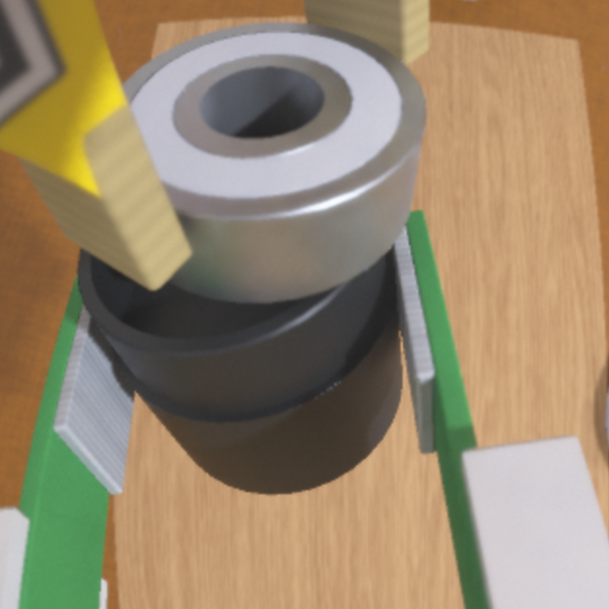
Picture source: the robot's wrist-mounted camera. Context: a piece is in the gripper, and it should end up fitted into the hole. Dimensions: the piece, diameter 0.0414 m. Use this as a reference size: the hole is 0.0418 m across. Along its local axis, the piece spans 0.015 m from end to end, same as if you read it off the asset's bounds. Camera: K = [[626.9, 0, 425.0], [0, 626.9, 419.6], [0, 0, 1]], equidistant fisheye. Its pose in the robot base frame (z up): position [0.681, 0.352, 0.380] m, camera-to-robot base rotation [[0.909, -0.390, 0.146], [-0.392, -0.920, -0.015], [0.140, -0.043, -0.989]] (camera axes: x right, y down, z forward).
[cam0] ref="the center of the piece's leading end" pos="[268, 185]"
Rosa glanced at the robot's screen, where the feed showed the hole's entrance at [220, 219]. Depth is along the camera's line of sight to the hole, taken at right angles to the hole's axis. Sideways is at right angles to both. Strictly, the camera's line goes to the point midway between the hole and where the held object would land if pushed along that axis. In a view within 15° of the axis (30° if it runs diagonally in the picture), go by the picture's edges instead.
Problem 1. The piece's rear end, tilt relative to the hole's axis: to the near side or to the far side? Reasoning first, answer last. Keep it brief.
Leading end at [268, 185]
10 mm back along its center line: [264, 132]
If it were straight, that would be at [254, 131]
The difference has a component of 3.2 px to the near side
At about 4.29 px/mm, that's 3.2 / 4.29 = 0.7 mm
Its rear end leans asin(0.7 / 10) = 4° that way, so its leading end points to the far side
So: near side

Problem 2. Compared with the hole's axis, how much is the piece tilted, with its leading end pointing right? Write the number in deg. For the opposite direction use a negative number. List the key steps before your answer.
Leading end at [268, 185]
10 mm back along its center line: [264, 132]
If it were straight, that would be at [254, 131]
The difference has a component of 9.1 px right
At about 7.66 px/mm, that's 9.1 / 7.66 = 1.2 mm
Its rear end leans asin(1.2 / 10) = 7° that way, so its leading end points left
So: -7

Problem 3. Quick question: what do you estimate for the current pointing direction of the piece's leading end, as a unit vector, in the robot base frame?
[-0.15, -0.34, -0.93]

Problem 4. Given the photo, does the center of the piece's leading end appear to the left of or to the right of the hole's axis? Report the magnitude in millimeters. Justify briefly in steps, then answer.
Leading end at [268, 185], hole at [220, 219]
Gap along the axis ≈ 3.0 mm
Pushed straight in, it lands at [272, 200]
Its miss has a component of 54.5 px right
Scale that way ≈ 6.88 px/mm
Offset = 54.5 / 6.88 = 7.9 mm
So: right, 7.9 mm

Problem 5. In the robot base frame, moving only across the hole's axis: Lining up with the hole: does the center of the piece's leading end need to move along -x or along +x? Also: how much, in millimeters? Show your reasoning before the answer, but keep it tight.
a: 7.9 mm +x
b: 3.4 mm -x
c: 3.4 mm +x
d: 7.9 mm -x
Move right ≈ -7.9 mm, along [1.00, -0.05, -0.01]
Move to the far side ≈ -0.2 mm, along [0.04, 0.91, -0.42]
x: -7.9 × 1.0 + -0.2 × 0.04 = -7.9 mm
So: d

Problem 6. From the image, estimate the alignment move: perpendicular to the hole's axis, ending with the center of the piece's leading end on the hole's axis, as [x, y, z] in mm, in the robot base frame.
[-7.9, 0.2, 0.2]

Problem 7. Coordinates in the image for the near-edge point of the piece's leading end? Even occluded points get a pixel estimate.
[306, 295]

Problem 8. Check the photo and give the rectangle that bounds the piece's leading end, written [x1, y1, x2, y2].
[126, 100, 412, 302]

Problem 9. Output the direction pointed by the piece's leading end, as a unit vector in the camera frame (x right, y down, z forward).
[-0.13, 0.41, 0.90]

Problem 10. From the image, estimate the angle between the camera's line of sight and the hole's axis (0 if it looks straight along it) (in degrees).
48°
